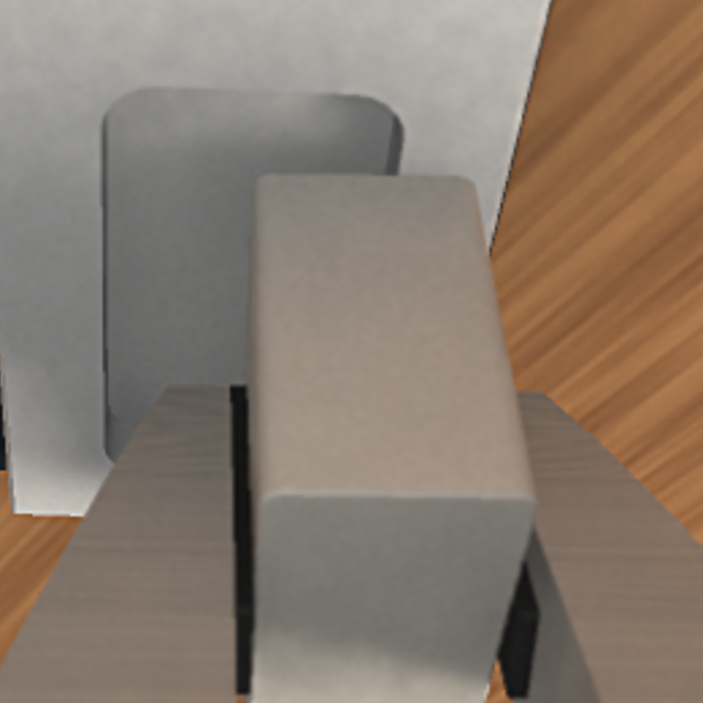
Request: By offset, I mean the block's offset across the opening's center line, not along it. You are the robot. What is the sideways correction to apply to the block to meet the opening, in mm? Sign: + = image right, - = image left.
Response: -9.0 mm
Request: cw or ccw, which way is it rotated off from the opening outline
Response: ccw
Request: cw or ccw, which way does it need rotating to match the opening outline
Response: cw
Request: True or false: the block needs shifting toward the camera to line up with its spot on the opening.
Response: True
